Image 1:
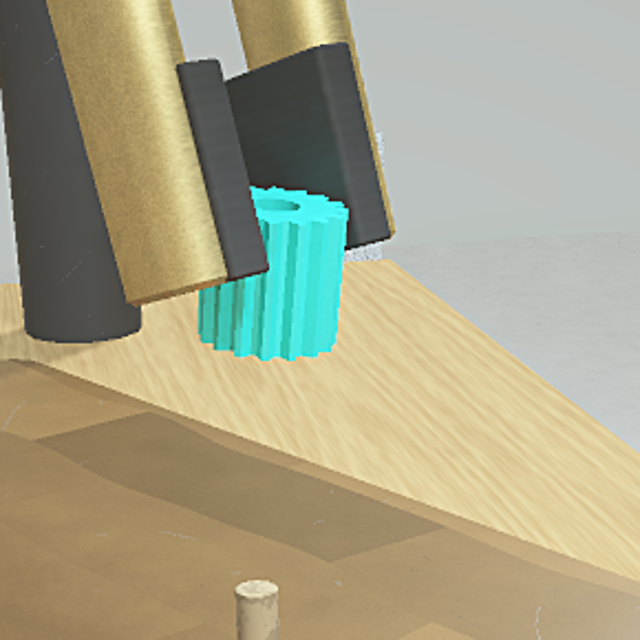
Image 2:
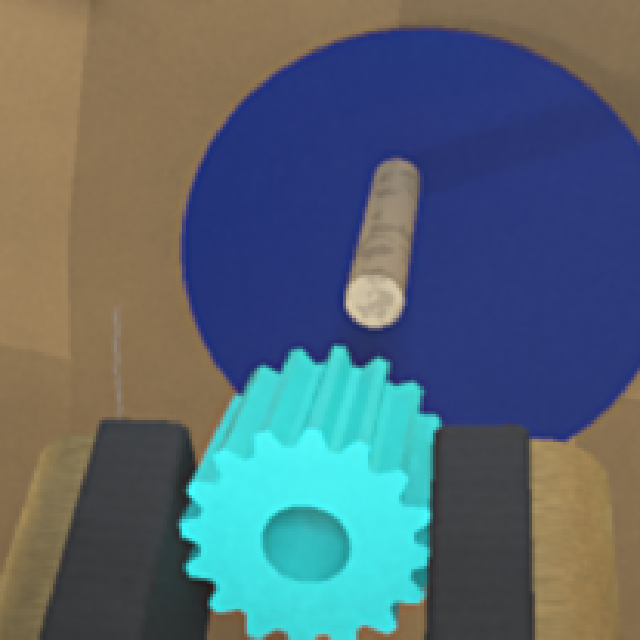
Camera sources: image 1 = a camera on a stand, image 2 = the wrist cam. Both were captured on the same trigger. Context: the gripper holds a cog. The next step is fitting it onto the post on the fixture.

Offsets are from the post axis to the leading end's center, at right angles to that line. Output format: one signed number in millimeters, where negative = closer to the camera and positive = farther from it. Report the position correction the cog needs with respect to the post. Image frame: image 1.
1.8
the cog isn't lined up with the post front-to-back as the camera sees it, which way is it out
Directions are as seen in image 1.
forward, toward the camera
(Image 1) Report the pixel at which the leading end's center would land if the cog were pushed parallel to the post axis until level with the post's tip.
[273, 592]
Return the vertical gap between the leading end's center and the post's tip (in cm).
4.35
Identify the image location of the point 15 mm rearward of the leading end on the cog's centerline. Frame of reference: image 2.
[314, 516]
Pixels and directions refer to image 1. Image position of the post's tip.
[256, 588]
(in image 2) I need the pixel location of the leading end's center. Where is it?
[333, 449]
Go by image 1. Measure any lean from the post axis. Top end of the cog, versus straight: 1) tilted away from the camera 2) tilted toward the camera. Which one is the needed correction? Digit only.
1
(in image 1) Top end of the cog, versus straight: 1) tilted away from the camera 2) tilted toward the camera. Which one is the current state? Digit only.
2
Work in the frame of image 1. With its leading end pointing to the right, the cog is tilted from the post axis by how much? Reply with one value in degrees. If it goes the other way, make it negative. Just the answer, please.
-5.1
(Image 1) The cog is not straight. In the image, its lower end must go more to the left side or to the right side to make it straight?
right
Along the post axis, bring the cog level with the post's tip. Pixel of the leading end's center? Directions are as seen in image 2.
[369, 277]
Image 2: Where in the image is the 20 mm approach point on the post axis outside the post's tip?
[360, 372]
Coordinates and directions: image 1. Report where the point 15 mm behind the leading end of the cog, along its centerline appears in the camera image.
[272, 242]
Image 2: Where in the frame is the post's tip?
[374, 300]
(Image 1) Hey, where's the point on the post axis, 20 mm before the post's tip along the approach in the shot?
[253, 477]
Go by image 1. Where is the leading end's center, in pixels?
[266, 338]
